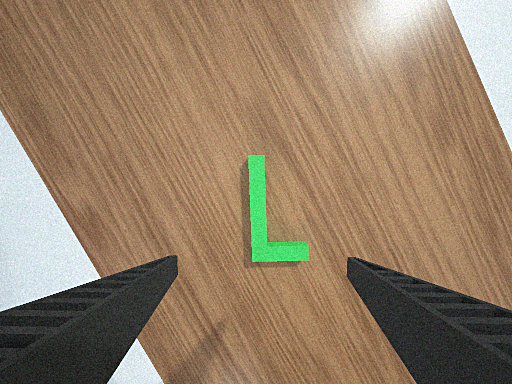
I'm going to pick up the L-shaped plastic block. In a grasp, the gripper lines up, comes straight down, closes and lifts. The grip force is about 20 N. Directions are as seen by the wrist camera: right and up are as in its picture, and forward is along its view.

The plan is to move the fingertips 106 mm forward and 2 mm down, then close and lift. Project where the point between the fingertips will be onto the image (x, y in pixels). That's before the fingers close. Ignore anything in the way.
(259, 230)

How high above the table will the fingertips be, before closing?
6 mm

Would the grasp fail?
No.

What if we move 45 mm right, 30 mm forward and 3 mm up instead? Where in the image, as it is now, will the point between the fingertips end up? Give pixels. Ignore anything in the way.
(329, 244)

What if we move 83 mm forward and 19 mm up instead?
(259, 212)

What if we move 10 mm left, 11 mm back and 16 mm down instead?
(239, 309)

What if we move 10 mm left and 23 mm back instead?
(238, 286)

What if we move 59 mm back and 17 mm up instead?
(268, 284)

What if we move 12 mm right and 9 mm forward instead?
(282, 260)

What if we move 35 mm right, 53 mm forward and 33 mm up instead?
(305, 197)
